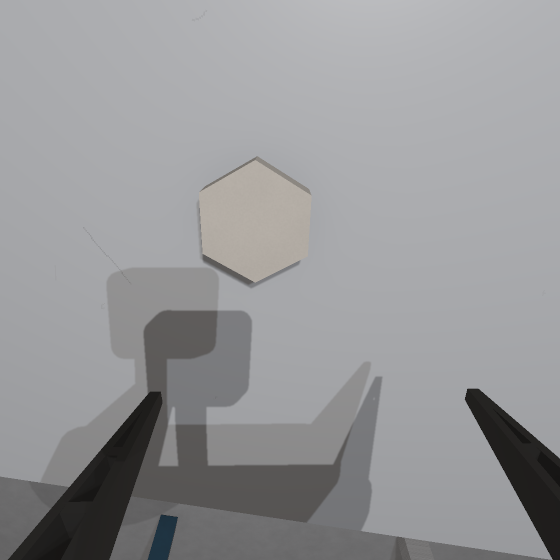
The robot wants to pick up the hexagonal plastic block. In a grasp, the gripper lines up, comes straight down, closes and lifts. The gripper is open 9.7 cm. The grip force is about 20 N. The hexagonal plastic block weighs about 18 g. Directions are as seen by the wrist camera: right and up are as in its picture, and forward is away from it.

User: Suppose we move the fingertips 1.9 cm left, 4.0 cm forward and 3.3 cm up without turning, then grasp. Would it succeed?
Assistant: No
